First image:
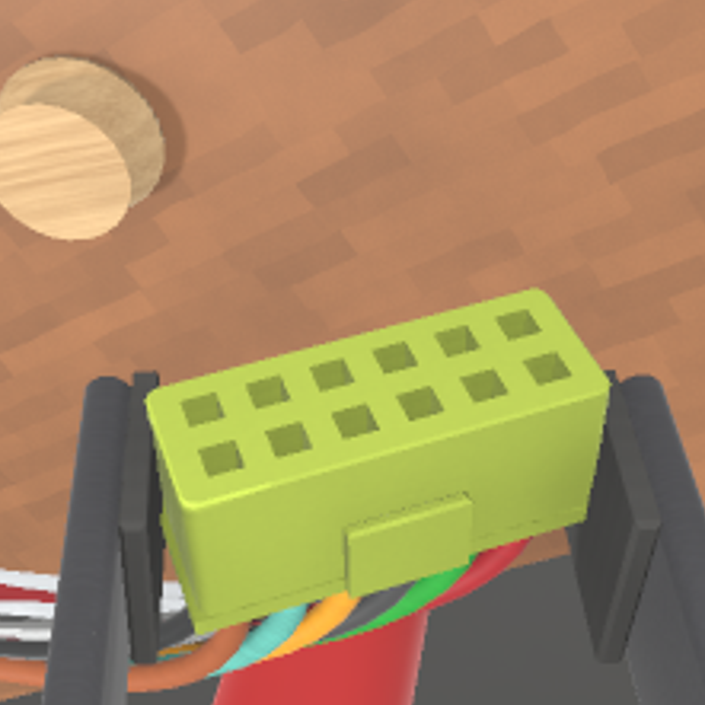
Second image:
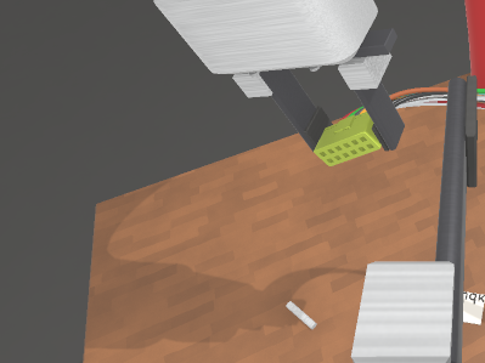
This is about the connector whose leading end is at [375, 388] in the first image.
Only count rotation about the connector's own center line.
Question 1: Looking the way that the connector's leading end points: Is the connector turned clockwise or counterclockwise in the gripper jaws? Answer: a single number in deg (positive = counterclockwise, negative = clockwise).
-17
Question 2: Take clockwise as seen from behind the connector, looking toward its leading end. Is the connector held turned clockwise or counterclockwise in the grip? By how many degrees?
Clockwise, 17°
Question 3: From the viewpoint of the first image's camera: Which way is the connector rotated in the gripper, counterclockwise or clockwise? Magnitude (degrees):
Counterclockwise, 17°
